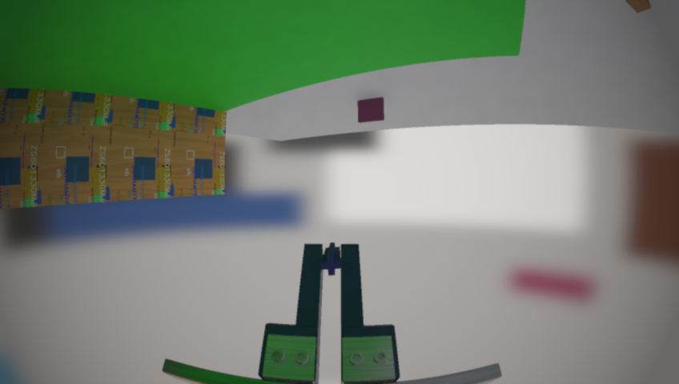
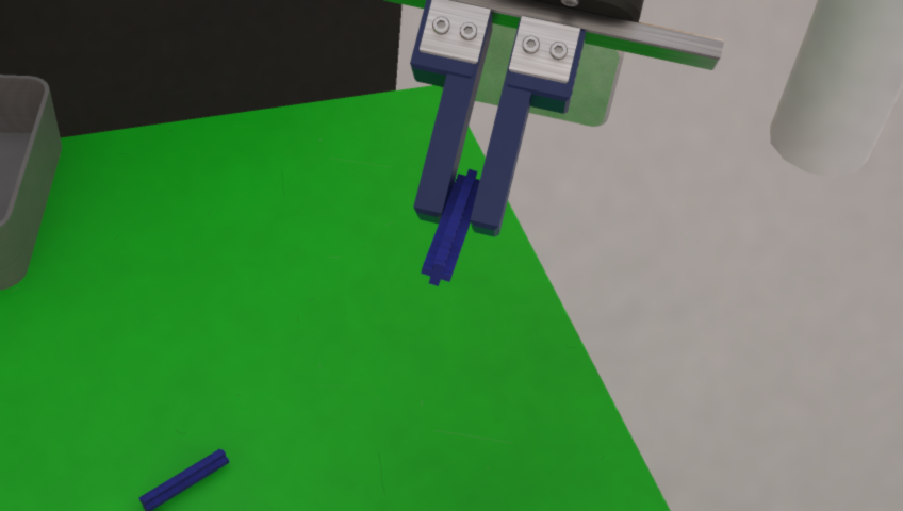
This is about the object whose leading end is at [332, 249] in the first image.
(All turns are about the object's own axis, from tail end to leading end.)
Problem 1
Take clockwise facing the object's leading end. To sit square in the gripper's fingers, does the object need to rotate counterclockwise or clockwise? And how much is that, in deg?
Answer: counterclockwise, 4.4°
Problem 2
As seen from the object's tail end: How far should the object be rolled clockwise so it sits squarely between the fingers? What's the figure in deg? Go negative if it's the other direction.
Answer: 4.4
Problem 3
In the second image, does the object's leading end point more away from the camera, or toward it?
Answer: toward
